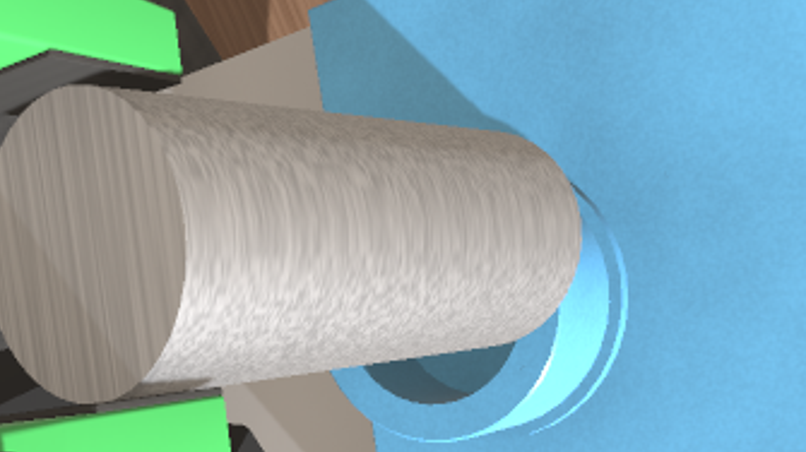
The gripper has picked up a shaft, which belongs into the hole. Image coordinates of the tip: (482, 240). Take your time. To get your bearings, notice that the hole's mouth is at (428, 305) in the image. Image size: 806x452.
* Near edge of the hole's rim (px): (522, 304)
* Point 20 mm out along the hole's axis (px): (360, 309)
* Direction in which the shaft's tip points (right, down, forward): [0.68, -0.13, 0.72]
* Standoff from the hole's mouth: 8.4 mm
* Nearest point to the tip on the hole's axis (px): (401, 307)
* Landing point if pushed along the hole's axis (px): (507, 241)

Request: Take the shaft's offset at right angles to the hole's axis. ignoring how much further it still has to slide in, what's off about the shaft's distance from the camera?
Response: it's too close

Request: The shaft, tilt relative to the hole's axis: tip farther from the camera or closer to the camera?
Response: Closer

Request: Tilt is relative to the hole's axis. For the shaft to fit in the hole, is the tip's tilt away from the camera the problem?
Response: No

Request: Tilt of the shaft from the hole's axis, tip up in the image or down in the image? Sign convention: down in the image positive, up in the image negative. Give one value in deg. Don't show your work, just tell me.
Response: -1
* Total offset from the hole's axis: 16.1 mm
